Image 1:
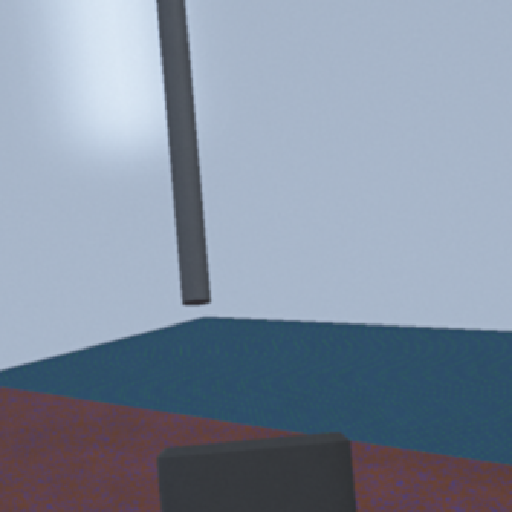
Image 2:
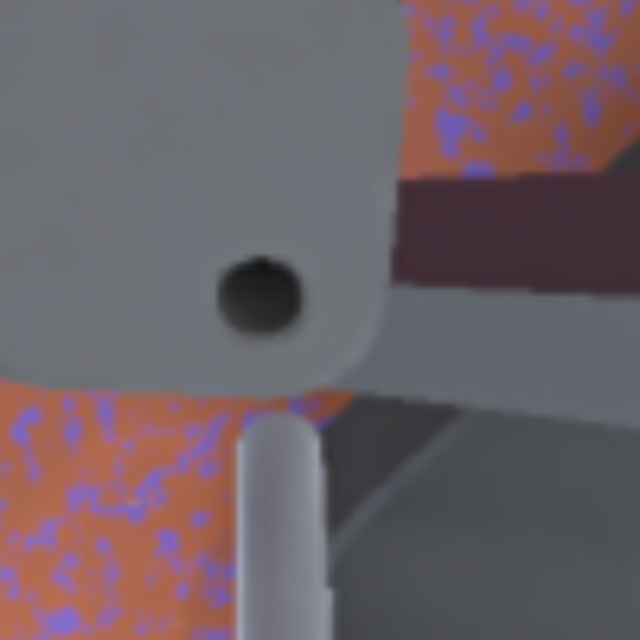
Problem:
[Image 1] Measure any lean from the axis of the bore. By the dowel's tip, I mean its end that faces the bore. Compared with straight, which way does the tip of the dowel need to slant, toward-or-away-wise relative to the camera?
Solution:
Away from the camera

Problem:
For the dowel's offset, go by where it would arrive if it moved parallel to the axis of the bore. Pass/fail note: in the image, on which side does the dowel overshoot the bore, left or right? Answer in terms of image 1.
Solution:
Right
